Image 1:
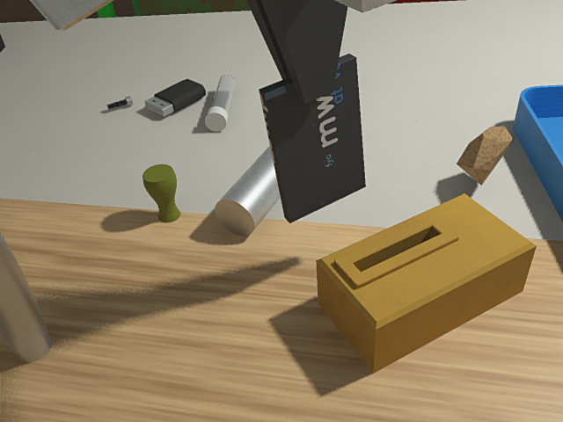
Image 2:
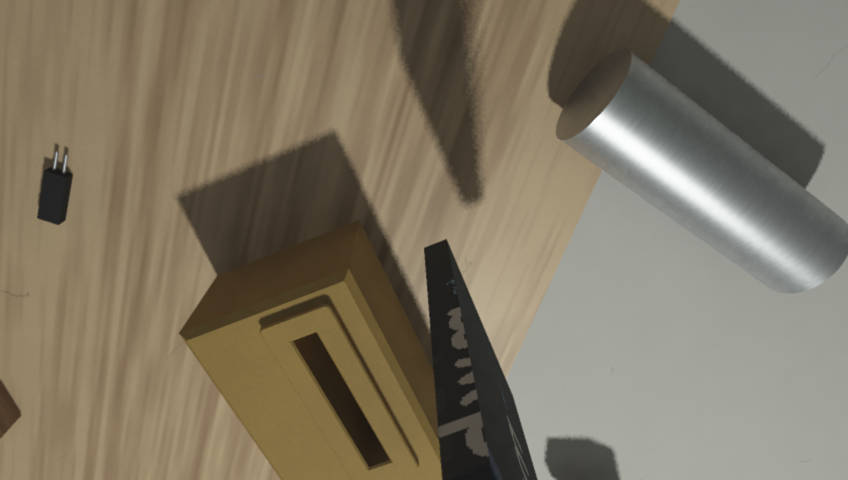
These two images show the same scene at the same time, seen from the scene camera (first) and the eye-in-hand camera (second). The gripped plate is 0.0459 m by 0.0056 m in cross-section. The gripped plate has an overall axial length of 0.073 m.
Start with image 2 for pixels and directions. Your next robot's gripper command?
Tilt the gripped plate's rear end 4° away from the camera, pivoting on its tip. Move the gripped plate 32 mm left and 30 mm away from the camera. Then guide it straight in.
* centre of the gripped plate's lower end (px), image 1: [325, 202]
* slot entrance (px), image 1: [397, 247]
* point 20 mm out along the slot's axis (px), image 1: [400, 215]
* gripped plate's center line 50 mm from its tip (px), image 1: [314, 118]
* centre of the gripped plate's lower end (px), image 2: [470, 325]
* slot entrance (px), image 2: [344, 405]
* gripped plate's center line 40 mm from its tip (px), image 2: [494, 433]
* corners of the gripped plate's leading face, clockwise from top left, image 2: [423, 247], [446, 238], [512, 395], [492, 402]
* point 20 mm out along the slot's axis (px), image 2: [335, 461]
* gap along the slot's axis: 6 mm
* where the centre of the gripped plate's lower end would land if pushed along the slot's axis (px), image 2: [468, 311]
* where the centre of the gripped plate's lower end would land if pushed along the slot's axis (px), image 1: [326, 211]
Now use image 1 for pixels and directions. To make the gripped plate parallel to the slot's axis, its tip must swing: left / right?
left
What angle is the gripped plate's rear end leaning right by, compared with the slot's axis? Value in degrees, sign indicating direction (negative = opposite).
-4
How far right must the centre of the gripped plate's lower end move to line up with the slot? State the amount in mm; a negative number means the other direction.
36
